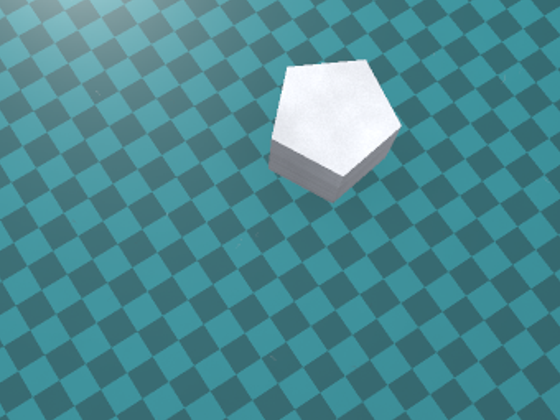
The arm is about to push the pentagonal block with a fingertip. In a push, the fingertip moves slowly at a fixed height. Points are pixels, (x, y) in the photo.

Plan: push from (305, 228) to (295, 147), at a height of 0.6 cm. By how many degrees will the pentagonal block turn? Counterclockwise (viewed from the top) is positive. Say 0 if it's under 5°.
-22
